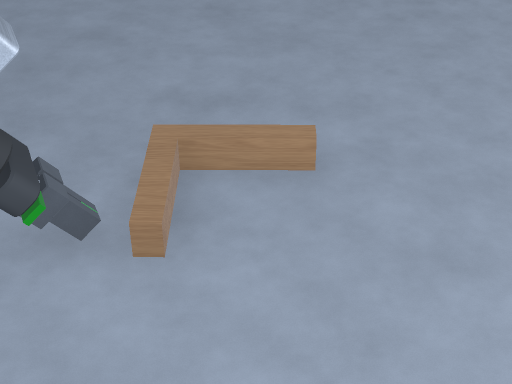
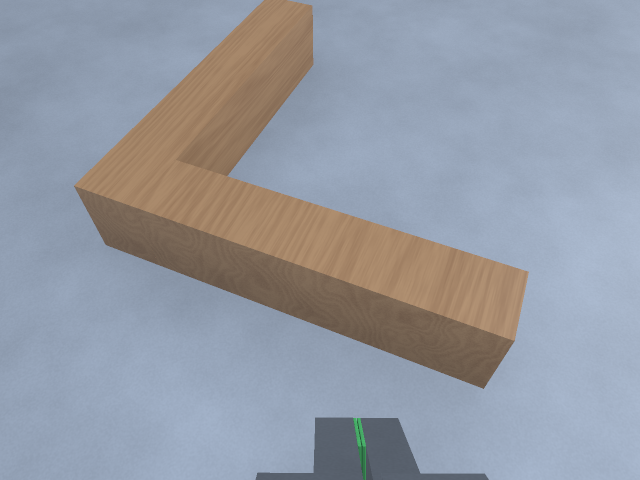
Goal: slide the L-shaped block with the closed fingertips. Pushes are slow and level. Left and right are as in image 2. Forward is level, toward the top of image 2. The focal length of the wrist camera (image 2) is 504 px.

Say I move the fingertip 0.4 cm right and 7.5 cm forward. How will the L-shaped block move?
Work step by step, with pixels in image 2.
The push goes from (356, 459) to (359, 247).
In image 2, it goes mostly up.
The center of mass is at (260, 172). Projected to the push's height, it's at (261, 183).
The push's line passes right of the center of mass.
Pushing up, right of the center of mass, turns it counterclockwise.
Answer: It slides, and turns counterclockwise by about 20° (seen from above).

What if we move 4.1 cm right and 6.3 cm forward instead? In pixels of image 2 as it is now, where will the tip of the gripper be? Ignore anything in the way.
(462, 273)

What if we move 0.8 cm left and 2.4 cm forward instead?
(328, 377)

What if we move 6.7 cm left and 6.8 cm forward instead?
(164, 263)

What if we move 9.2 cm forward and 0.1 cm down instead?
(345, 214)
